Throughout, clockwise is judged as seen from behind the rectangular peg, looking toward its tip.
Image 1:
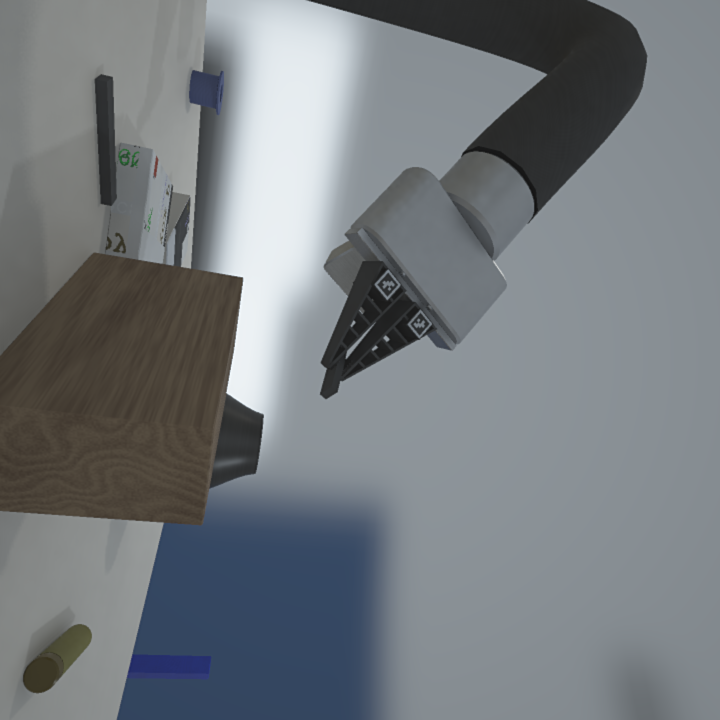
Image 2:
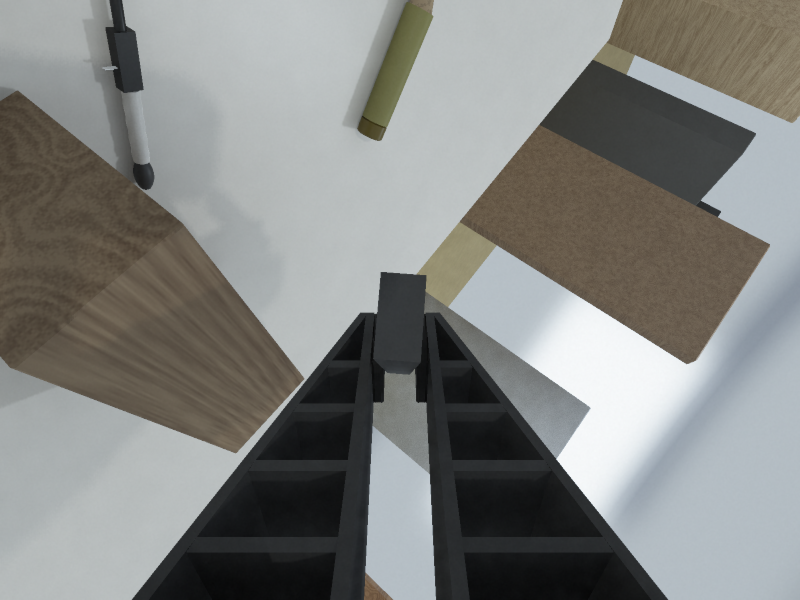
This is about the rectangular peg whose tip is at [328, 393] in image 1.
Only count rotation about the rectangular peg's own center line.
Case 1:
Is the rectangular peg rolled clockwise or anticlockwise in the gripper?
clockwise
